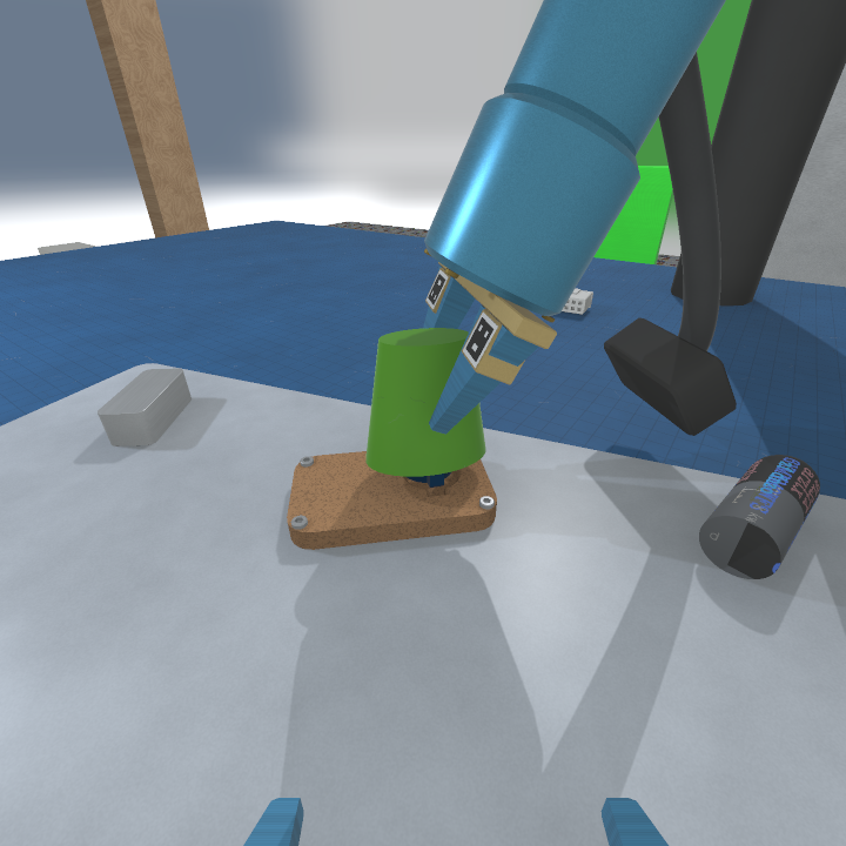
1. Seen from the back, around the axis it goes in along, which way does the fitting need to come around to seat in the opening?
Clockwise
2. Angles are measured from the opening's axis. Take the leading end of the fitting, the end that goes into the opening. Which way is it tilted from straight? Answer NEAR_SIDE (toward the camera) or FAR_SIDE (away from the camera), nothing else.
NEAR_SIDE
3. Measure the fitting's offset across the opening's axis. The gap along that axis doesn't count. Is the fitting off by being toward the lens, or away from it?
Toward the lens, 2 mm.
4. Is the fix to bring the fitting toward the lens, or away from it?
Away from the lens, 2 mm.
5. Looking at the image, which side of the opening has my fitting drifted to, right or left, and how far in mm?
Left, 2 mm
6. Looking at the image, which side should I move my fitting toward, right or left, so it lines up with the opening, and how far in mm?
Right, 2 mm
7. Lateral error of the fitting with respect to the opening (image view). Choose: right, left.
Left
